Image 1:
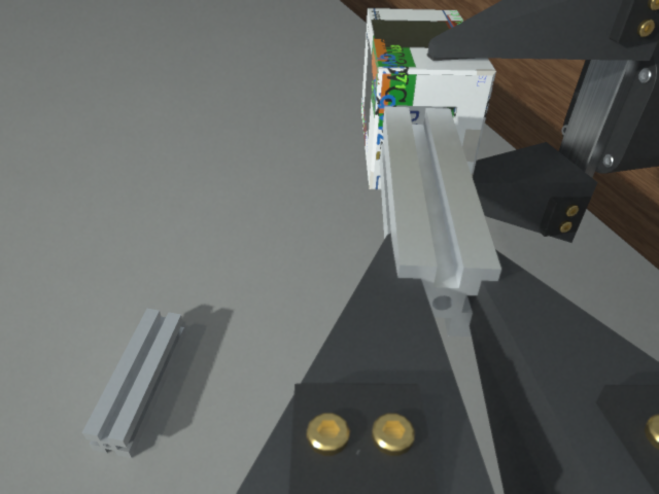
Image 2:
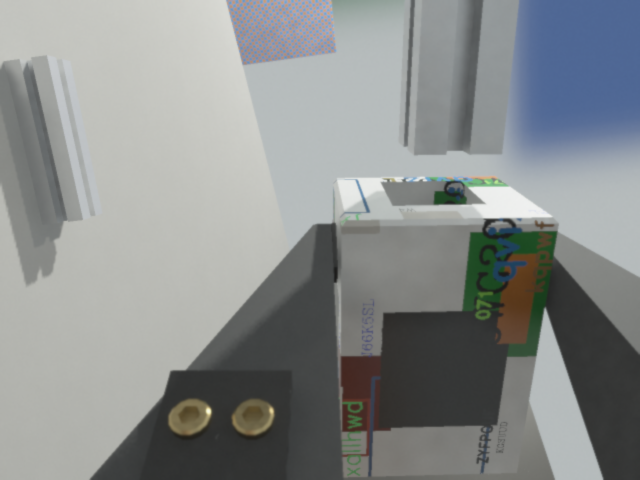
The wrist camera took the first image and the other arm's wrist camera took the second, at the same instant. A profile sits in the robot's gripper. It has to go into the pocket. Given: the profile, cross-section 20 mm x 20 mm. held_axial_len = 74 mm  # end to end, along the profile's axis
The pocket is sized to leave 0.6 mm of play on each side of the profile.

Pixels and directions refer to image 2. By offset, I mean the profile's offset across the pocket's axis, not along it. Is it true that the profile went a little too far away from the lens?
Yes
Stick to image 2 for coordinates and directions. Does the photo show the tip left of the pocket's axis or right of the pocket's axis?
right
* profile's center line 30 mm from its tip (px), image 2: (456,13)
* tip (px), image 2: (446,148)
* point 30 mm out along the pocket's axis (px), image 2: (438,61)
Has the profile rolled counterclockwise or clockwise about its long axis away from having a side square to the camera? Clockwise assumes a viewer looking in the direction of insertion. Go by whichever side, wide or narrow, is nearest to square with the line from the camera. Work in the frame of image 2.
counterclockwise
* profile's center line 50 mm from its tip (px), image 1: (430,232)
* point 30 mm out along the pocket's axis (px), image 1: (434,183)
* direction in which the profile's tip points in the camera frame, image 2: [0.00, 0.95, 0.32]
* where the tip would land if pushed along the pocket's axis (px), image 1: (409,123)
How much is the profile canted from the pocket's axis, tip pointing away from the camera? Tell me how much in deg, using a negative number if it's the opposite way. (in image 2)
-2
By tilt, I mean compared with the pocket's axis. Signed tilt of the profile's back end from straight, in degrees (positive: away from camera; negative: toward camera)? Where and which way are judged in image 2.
+2°
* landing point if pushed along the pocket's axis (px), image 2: (443,187)
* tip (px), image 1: (413,137)
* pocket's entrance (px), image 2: (429,192)
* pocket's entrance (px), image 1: (420,135)
